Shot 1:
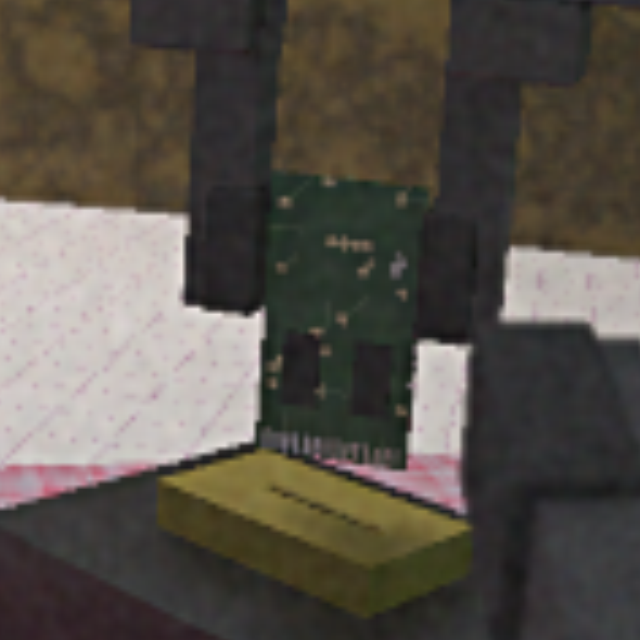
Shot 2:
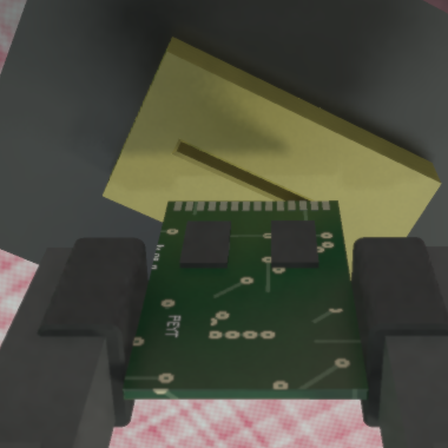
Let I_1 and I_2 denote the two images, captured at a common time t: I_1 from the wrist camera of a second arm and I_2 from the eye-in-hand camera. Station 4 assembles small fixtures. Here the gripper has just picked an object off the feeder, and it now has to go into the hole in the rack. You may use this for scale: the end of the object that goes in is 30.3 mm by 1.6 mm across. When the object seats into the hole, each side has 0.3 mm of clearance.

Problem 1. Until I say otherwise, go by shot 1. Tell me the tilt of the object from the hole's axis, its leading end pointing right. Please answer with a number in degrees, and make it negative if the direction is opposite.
-0.3
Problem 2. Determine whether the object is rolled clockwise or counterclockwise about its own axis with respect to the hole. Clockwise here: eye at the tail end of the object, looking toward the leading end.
counterclockwise
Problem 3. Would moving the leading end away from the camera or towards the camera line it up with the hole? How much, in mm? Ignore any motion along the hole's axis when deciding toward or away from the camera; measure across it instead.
away, 0.2 mm
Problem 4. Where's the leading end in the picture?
[330, 458]
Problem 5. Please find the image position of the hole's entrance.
[327, 508]
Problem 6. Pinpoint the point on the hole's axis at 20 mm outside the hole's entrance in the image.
[334, 410]
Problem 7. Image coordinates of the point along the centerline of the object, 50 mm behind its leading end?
[350, 201]
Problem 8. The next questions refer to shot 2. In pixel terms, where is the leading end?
[253, 204]
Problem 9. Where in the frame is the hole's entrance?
[253, 181]
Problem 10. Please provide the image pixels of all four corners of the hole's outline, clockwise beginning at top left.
[180, 142], [327, 209], [322, 218], [176, 152]
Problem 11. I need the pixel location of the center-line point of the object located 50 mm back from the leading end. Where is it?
[246, 374]
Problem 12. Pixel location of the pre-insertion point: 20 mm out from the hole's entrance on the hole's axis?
[251, 230]
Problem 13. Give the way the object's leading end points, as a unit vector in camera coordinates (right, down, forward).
[0.01, -0.49, 0.87]
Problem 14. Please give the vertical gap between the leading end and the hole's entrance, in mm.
10.4 mm
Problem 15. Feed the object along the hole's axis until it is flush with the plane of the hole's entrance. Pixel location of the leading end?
[253, 180]
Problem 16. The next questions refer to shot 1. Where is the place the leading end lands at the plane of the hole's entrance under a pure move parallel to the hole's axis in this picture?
[326, 509]
